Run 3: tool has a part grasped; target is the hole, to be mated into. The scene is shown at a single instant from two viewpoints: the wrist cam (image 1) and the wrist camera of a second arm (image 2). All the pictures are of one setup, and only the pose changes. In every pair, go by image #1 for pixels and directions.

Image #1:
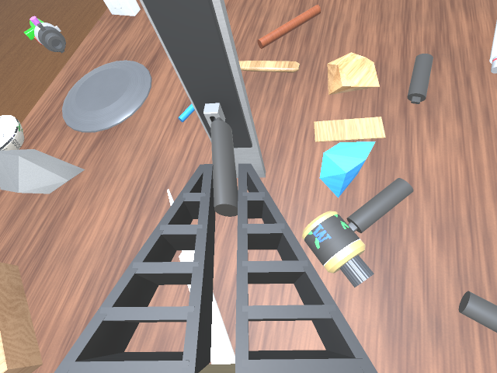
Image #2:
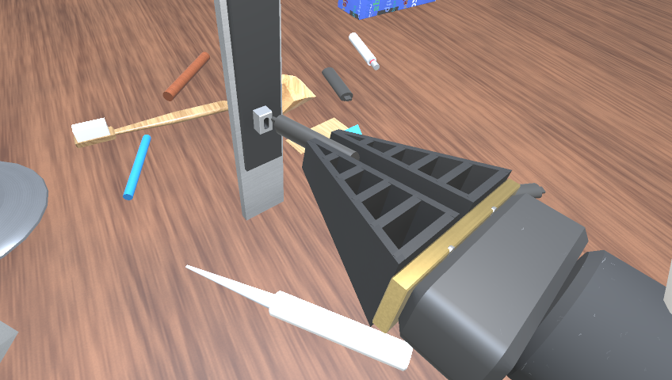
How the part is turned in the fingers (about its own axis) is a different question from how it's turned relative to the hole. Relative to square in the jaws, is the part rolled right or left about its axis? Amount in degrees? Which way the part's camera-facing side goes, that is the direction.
left, 32°
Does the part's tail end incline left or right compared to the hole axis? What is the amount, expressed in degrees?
right, 10°
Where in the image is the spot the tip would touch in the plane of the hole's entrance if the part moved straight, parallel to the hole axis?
x=221, y=120
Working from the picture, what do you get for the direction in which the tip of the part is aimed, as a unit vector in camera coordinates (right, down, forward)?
[-0.10, -0.84, 0.52]

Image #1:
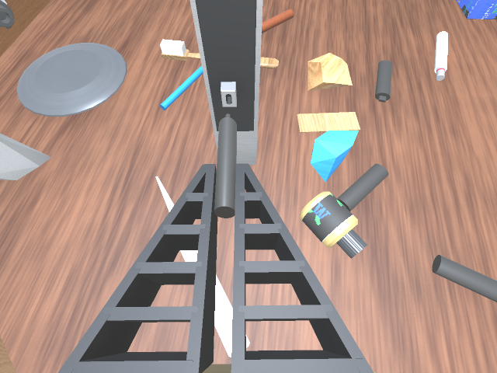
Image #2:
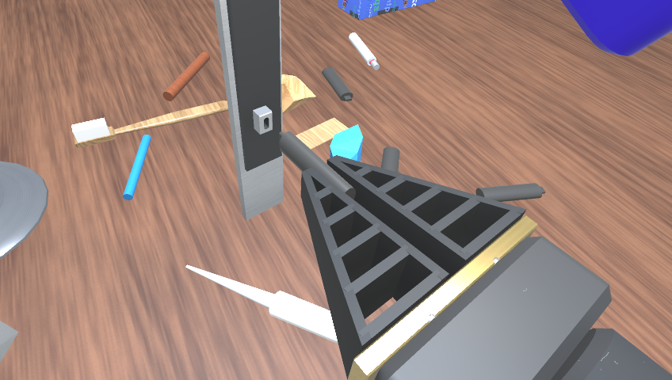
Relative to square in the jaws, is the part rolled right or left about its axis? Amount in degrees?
0°
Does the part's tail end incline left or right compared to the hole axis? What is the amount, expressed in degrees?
0°
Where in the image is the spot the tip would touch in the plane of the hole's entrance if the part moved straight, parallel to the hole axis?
x=228, y=99
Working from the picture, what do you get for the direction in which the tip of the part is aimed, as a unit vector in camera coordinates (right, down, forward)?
[-0.01, -0.88, 0.47]

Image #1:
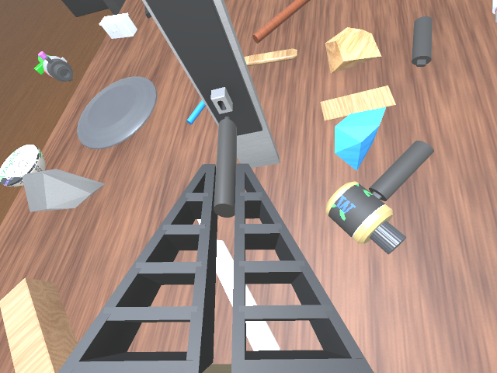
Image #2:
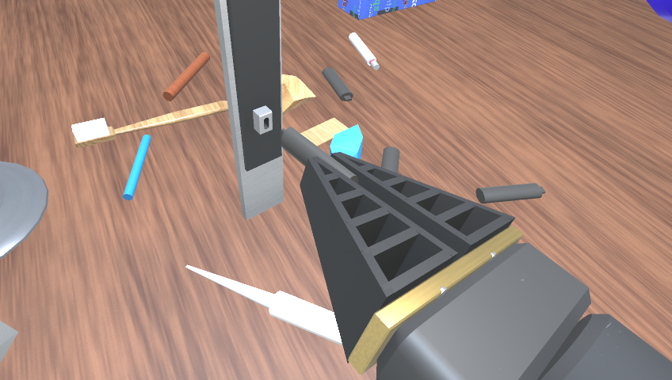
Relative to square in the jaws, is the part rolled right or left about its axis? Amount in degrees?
left, 9°
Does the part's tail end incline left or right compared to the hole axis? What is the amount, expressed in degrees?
0°
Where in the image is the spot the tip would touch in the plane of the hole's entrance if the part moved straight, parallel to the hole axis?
x=228, y=106
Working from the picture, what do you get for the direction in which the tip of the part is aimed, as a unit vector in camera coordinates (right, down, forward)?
[-0.01, -0.85, 0.52]

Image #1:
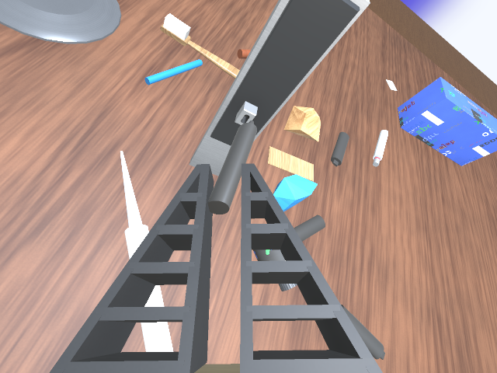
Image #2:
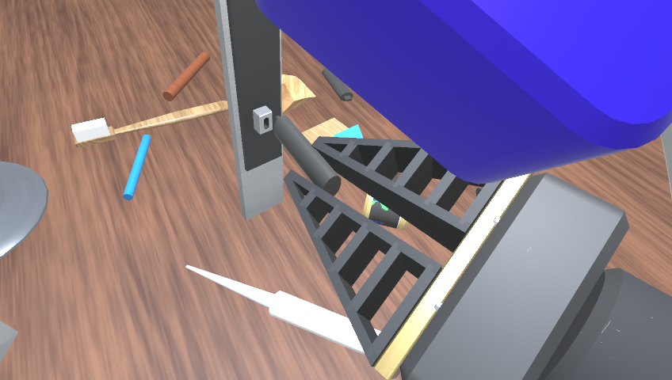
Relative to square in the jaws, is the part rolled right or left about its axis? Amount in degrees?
right, 33°
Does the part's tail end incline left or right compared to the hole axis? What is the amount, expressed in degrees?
left, 7°
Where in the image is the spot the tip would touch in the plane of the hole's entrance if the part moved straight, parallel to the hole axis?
x=252, y=112
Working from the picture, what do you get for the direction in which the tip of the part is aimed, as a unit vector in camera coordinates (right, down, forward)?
[0.26, -0.80, 0.55]

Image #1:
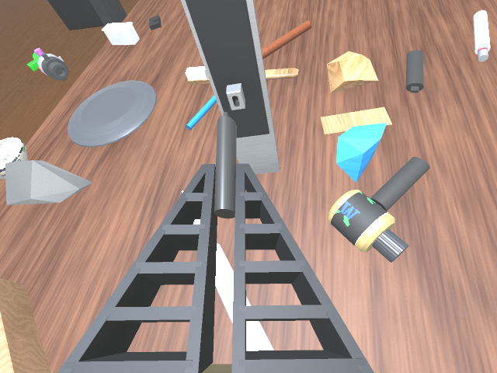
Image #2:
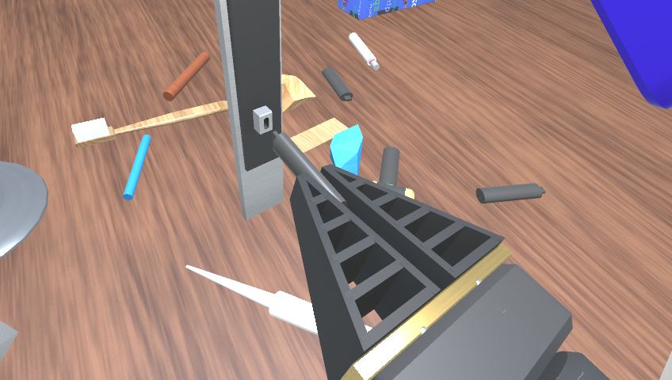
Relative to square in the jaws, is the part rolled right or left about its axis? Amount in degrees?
left, 13°
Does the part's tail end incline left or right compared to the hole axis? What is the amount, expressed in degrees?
right, 3°
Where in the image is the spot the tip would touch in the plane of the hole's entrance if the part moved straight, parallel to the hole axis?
x=228, y=99
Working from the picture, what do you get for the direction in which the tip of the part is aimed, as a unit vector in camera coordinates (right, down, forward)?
[-0.02, -0.91, 0.41]

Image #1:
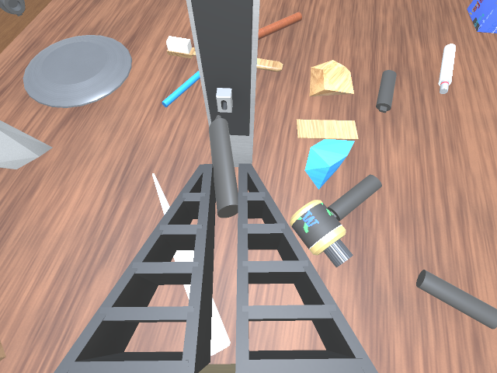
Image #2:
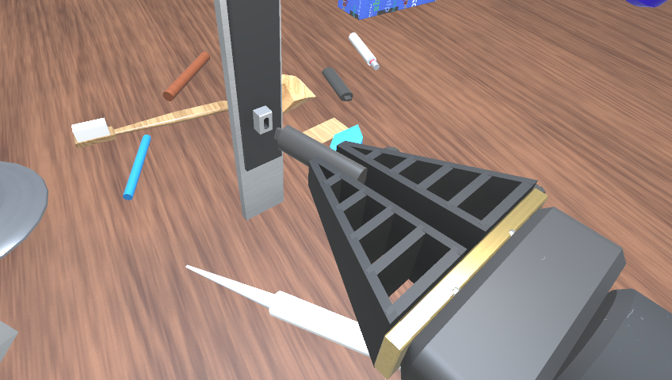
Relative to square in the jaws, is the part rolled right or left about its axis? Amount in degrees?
right, 26°
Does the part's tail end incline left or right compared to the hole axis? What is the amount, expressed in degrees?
right, 11°
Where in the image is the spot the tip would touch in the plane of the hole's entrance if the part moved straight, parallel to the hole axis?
x=219, y=101
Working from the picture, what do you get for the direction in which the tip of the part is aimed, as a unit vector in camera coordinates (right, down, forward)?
[-0.15, -0.87, 0.48]
